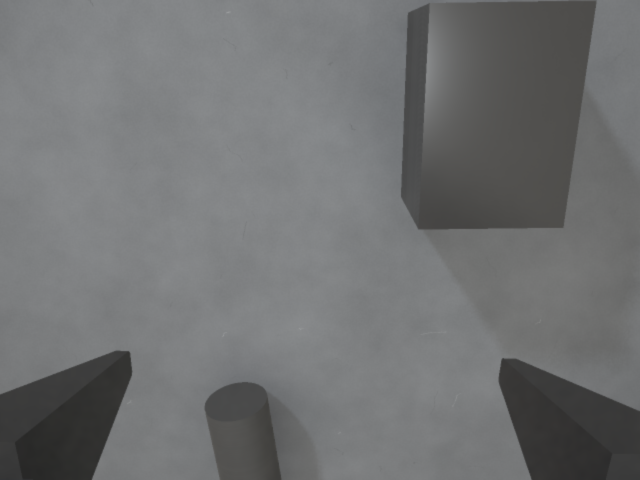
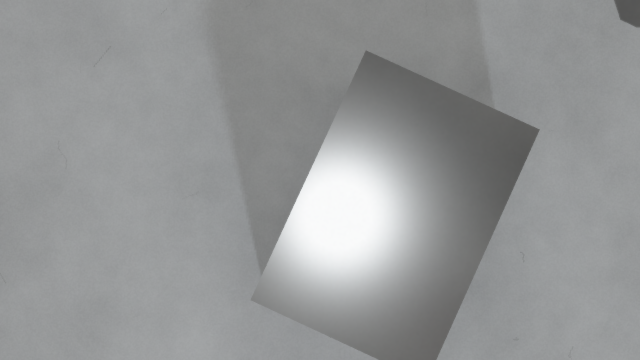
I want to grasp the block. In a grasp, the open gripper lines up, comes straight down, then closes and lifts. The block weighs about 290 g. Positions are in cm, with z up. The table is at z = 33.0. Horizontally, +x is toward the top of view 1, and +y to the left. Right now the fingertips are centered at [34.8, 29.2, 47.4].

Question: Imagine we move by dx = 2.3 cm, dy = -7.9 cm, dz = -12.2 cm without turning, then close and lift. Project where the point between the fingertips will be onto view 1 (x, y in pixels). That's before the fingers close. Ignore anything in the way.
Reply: [479, 187]

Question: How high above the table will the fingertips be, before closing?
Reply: 2.2 cm

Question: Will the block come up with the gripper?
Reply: Yes

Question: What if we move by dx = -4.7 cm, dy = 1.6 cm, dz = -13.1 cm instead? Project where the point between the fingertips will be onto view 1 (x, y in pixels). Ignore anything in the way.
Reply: [290, 305]

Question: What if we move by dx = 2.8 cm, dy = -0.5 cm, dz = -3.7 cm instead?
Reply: [332, 233]
